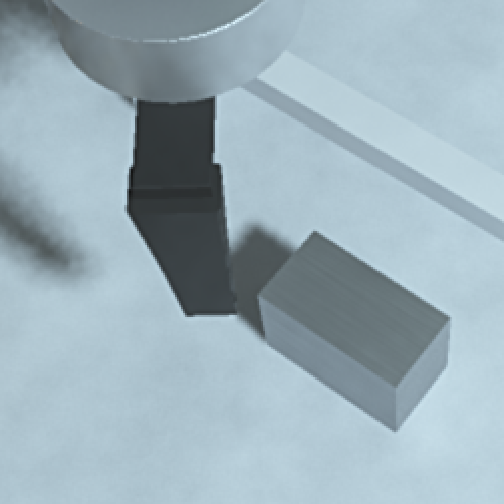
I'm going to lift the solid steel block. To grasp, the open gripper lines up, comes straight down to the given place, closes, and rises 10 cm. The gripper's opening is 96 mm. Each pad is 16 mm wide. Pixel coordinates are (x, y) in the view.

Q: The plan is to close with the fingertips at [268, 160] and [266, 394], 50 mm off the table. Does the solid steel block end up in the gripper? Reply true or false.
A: false
